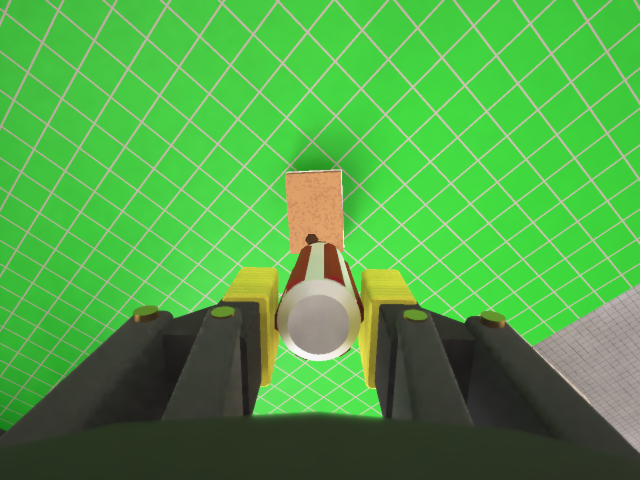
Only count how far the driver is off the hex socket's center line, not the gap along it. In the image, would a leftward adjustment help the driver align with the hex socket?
Yes
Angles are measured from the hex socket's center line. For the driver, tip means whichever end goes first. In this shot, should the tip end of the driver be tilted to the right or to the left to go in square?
It should be tilted to the right.
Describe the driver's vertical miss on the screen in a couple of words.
Too far up
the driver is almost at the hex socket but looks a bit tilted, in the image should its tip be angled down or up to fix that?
its tip should be angled up.
